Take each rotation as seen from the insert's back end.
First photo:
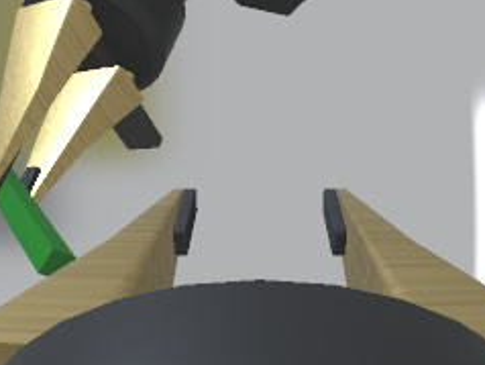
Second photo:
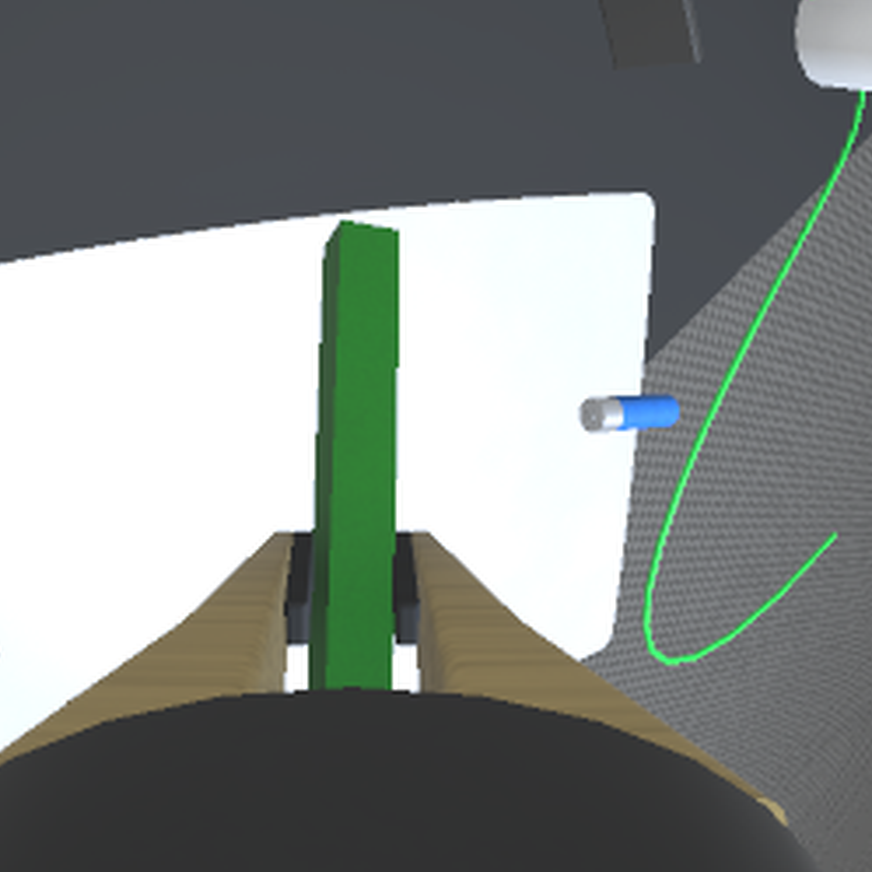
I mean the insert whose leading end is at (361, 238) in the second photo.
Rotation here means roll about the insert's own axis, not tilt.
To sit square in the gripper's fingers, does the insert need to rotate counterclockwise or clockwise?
Counterclockwise

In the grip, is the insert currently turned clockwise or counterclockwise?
Clockwise
